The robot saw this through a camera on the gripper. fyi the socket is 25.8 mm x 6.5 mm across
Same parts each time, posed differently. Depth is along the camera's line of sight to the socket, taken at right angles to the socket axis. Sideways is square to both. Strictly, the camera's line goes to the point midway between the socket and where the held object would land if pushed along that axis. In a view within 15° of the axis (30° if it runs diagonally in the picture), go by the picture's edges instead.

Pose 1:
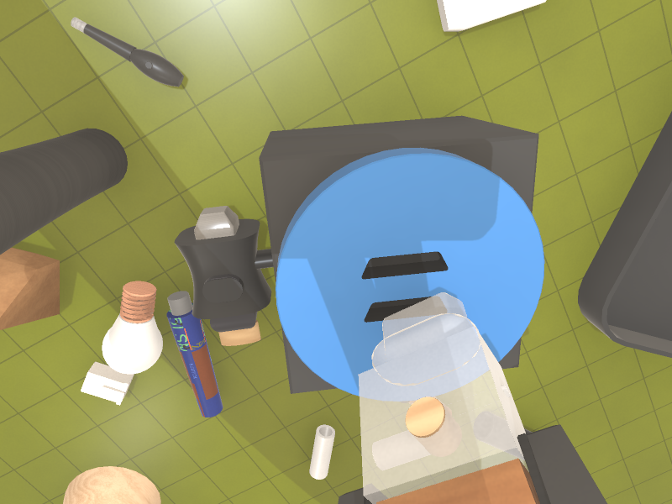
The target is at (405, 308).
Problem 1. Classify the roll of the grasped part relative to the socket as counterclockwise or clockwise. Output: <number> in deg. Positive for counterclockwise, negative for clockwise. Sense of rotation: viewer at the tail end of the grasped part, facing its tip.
29
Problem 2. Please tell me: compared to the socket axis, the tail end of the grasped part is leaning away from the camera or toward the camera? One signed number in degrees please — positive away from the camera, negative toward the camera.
10
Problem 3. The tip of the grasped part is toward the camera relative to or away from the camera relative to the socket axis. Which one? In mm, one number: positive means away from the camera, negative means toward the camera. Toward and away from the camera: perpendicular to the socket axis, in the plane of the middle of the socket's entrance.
-0.6
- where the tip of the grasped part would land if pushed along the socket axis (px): (412, 303)
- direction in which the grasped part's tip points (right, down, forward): [0.00, -0.57, 0.82]

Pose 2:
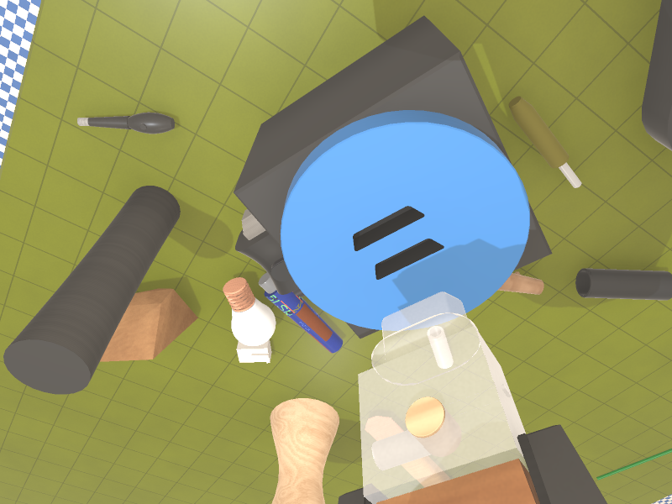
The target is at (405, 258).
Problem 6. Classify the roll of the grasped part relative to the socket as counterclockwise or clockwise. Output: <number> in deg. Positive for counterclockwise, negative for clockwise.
0
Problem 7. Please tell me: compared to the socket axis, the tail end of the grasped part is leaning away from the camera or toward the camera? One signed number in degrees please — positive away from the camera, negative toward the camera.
0
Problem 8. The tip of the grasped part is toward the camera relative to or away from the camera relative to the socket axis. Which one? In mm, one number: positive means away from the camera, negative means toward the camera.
0.1
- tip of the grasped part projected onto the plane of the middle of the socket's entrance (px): (406, 258)
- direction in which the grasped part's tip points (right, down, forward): [0.00, -0.58, 0.82]

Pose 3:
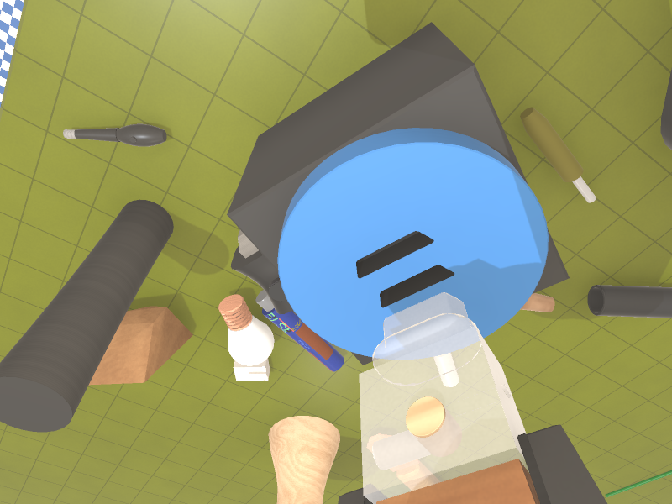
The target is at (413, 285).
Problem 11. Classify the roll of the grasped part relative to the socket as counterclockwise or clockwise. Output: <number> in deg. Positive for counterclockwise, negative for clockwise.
0
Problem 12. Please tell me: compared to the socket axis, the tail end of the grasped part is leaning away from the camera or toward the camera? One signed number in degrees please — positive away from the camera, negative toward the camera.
0
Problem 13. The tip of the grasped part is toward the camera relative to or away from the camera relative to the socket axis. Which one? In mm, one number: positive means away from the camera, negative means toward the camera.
0.0
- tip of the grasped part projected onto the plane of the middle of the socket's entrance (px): (412, 285)
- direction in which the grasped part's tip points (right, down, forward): [0.01, -0.57, 0.82]

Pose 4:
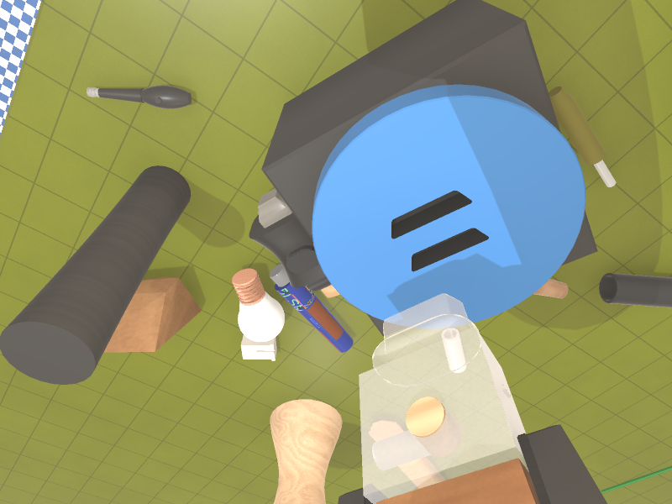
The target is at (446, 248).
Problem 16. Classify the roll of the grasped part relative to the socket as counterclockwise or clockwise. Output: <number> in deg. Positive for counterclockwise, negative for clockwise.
3
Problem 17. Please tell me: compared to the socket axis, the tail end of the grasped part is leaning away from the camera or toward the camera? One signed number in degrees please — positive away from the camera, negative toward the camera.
0
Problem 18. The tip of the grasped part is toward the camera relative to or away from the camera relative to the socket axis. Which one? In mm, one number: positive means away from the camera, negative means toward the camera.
6.8
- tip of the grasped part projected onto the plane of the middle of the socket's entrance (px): (410, 275)
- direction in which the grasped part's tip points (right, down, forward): [0.00, -0.57, 0.82]

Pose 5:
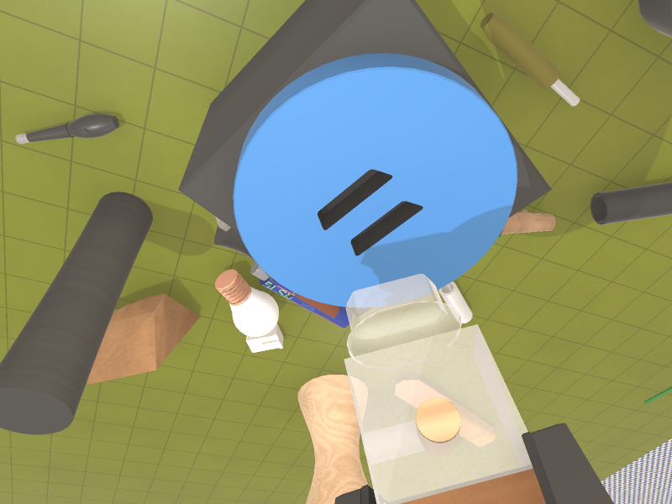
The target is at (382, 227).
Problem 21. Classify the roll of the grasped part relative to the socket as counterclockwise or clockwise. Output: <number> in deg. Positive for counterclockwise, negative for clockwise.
-32
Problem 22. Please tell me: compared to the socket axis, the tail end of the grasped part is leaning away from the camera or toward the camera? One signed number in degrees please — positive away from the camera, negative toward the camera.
10
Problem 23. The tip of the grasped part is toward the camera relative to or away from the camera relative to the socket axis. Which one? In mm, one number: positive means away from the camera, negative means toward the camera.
6.0
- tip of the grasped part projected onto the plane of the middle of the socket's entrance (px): (378, 244)
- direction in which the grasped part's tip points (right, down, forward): [-0.19, -0.73, 0.66]

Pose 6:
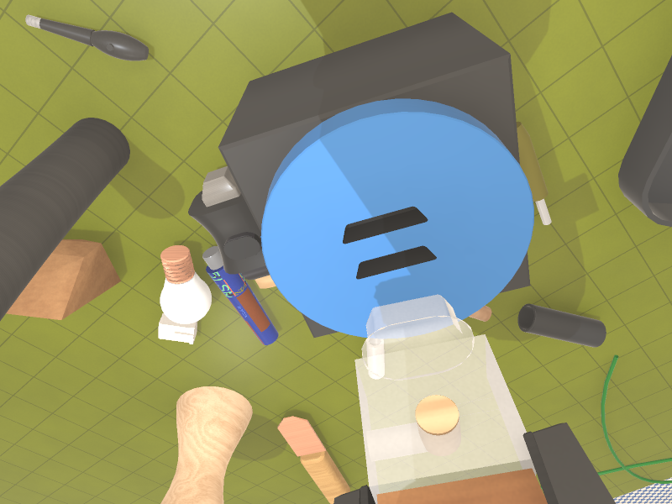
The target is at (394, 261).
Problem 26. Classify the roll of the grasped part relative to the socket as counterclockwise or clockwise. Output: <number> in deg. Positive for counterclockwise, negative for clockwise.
-5
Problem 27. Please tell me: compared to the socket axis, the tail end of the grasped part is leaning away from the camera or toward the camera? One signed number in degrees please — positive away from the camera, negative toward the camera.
2
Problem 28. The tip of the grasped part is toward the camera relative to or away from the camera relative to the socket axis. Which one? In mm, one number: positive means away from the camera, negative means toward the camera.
5.6
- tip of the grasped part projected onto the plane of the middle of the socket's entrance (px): (400, 274)
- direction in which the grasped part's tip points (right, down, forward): [-0.06, -0.60, 0.80]

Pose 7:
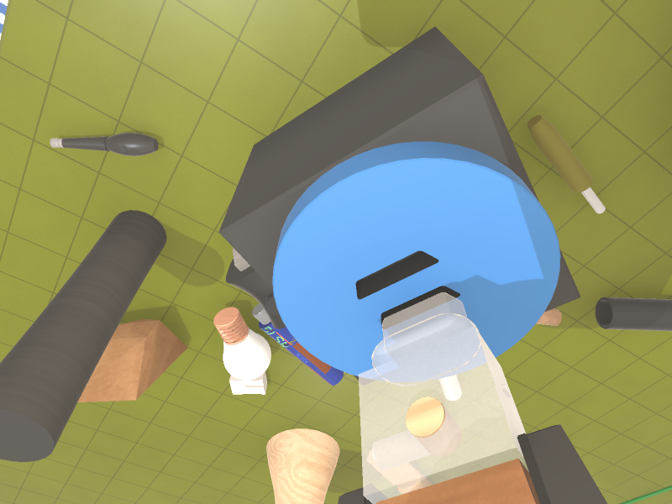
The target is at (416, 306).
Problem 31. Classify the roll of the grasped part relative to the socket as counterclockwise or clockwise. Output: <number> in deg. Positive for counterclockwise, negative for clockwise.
0
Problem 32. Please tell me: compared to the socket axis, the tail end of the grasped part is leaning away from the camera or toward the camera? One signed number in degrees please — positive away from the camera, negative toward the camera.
0
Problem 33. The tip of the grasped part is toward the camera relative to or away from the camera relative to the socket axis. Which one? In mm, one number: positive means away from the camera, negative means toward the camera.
0.0
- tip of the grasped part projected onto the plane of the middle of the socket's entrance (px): (416, 306)
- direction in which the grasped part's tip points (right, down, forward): [0.00, -0.57, 0.82]

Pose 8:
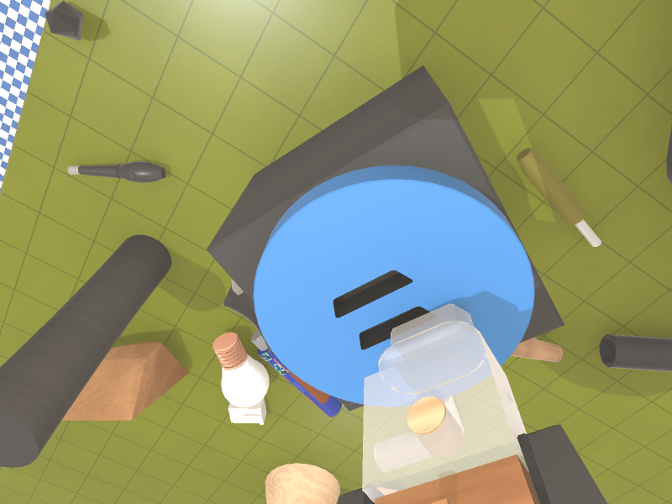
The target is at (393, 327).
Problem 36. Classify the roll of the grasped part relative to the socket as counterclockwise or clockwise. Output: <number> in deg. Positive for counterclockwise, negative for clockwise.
-1
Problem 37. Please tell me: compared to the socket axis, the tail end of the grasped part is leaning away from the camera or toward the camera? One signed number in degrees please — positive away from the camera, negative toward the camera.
0
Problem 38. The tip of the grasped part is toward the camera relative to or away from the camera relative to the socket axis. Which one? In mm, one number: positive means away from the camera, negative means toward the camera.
-0.6
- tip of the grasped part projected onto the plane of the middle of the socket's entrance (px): (425, 322)
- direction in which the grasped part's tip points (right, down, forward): [0.06, -0.50, 0.87]
